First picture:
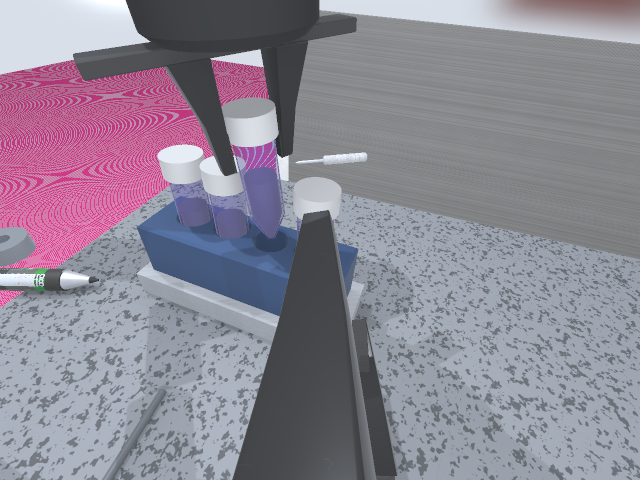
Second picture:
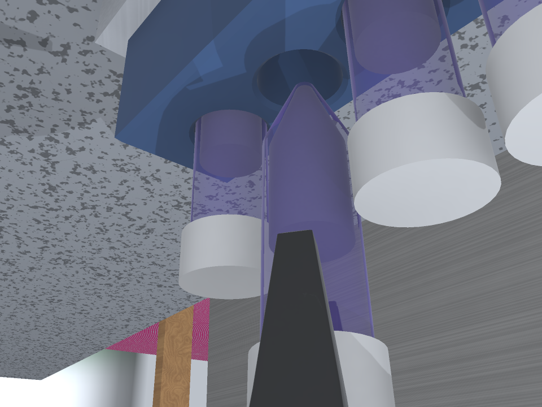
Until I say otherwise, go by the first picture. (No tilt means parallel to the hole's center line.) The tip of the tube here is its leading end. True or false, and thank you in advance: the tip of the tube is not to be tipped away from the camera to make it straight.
True
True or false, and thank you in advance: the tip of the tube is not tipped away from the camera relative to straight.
False
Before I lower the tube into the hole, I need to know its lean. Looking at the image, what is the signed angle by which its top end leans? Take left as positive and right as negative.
5.7°
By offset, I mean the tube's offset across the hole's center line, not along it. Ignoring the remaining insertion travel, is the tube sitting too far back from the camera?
Yes.
